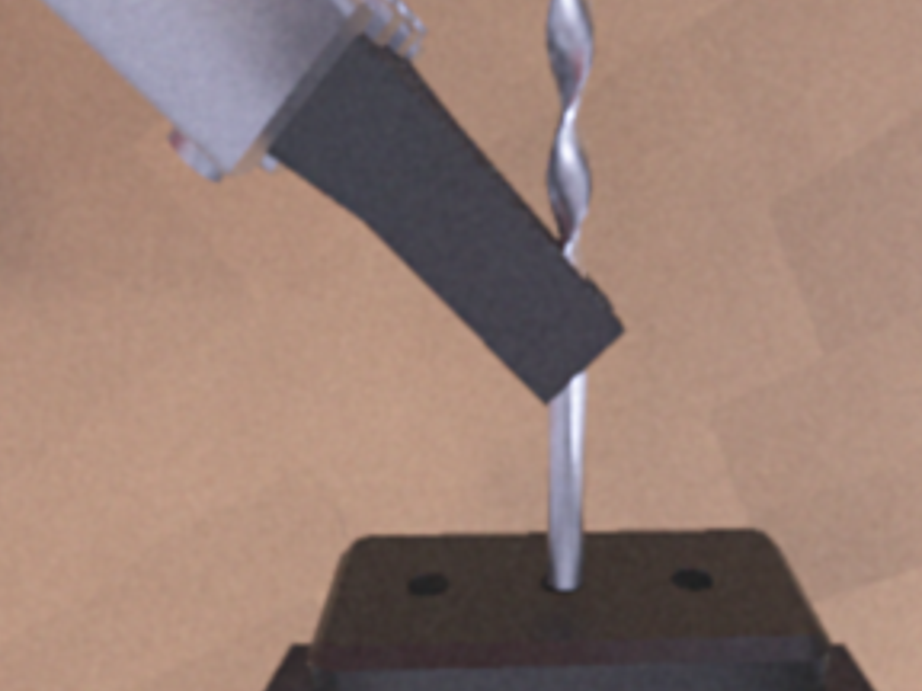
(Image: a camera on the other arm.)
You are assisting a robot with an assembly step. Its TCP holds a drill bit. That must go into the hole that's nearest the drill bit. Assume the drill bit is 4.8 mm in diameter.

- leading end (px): [565, 583]
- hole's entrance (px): [561, 581]
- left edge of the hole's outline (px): [539, 581]
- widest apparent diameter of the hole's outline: 43 px
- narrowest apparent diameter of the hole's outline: 22 px
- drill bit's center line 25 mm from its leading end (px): [567, 398]
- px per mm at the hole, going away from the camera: 3.8
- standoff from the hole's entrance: 3.0 mm
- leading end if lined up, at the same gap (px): [561, 563]
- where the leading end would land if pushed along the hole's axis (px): [564, 602]
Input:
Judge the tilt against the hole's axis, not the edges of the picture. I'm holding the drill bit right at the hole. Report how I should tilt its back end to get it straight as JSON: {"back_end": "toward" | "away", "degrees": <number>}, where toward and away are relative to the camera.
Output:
{"back_end": "toward", "degrees": 3}
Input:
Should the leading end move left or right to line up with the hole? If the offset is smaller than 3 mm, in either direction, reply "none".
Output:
none
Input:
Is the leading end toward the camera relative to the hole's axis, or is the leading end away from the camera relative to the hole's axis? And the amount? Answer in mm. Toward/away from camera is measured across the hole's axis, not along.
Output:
5.2 mm toward
